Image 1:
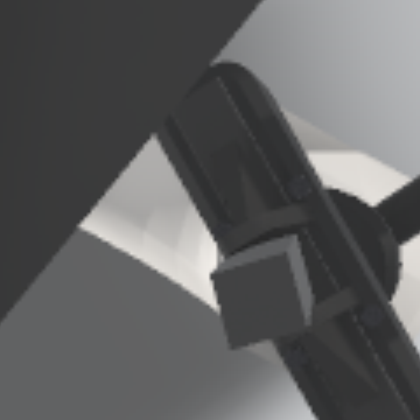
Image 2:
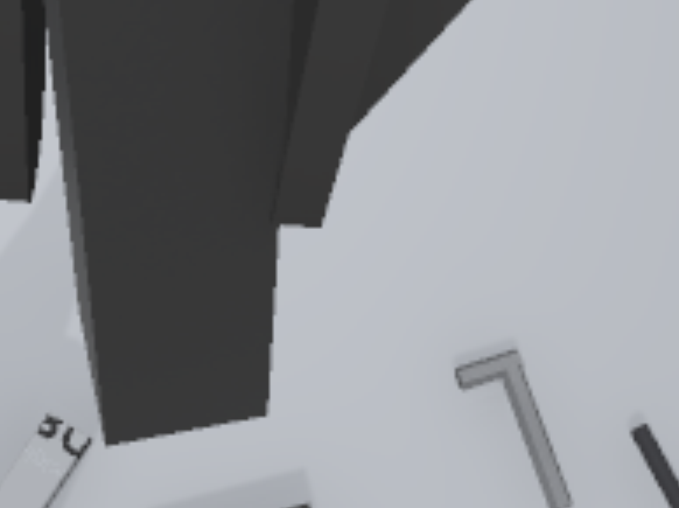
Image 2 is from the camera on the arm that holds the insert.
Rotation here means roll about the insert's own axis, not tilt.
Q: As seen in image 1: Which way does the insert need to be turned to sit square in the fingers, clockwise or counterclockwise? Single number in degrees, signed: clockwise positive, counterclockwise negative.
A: -15
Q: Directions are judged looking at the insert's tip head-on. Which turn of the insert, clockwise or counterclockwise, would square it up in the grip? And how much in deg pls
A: Counterclockwise, 15°
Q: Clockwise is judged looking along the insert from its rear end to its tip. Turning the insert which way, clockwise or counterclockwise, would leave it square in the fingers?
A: Clockwise
